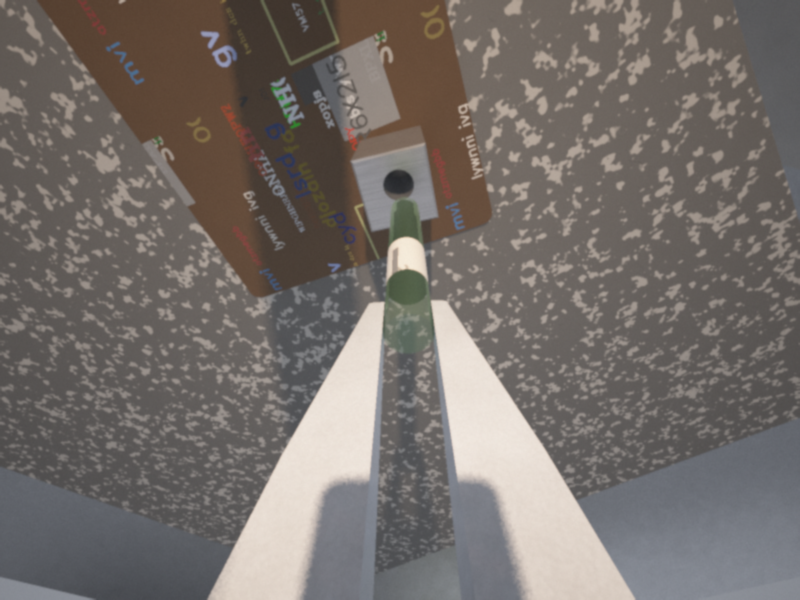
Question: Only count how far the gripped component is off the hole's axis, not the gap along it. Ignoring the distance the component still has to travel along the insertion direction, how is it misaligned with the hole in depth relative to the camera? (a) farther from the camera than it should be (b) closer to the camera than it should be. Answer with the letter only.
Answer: a

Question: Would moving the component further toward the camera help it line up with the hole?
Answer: Yes

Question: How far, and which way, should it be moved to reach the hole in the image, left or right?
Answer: 3.7 mm left

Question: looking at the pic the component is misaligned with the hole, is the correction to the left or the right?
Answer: to the left
